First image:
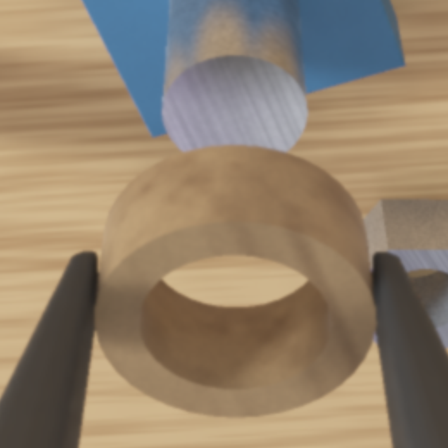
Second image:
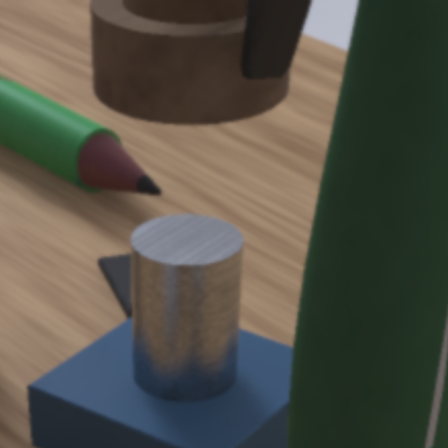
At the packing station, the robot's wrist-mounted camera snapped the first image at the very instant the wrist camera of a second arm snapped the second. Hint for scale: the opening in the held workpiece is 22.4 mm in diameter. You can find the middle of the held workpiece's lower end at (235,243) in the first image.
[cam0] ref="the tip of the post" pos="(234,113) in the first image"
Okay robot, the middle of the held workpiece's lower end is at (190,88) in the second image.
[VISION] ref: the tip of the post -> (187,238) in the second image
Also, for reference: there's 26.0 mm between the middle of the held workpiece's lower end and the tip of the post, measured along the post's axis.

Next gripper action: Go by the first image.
It's lined up and straight, so push it straight on.
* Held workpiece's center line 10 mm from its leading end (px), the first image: (234,304)
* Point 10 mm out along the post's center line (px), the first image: (234,160)
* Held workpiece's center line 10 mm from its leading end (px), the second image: (191,22)
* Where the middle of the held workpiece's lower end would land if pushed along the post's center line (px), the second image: (188,238)
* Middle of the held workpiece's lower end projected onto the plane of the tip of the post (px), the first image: (234,111)
